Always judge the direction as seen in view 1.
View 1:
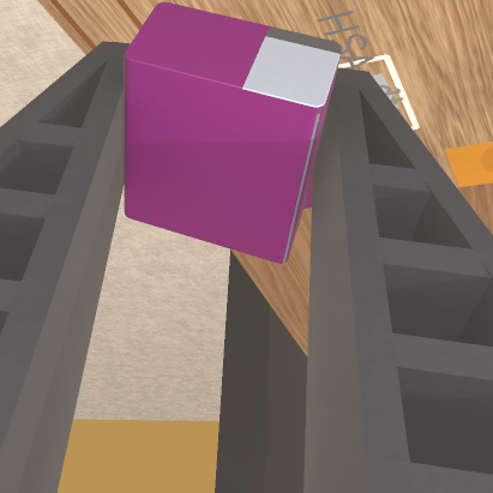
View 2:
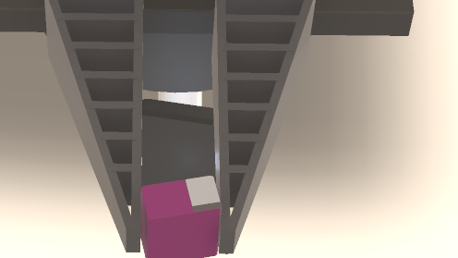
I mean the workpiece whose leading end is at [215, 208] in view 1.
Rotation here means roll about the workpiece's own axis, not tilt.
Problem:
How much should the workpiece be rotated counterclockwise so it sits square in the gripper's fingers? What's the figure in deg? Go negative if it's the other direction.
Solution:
+12
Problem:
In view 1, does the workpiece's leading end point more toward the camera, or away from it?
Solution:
Away
